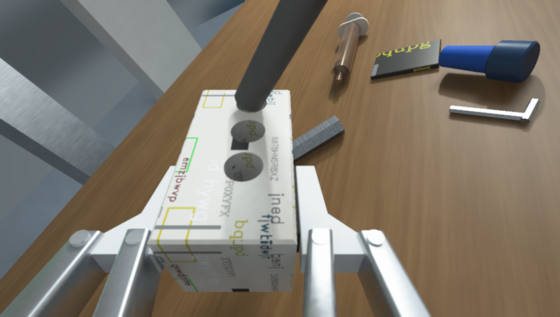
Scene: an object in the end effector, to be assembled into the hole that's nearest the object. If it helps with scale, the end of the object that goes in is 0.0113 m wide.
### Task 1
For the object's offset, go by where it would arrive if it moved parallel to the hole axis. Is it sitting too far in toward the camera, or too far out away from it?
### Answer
Too far in toward the camera

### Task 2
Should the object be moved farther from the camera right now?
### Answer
Yes

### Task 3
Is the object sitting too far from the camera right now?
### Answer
No

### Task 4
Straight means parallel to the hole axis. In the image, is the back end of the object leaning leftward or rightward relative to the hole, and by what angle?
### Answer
Rightward, 26°

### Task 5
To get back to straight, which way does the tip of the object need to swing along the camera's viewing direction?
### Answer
Toward the camera

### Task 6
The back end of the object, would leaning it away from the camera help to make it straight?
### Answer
Yes

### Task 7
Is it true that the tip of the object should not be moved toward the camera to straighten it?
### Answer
No

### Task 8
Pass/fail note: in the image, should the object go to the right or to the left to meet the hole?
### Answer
To the right

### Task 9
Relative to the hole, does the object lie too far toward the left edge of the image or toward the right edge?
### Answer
It lies too far toward the left edge.
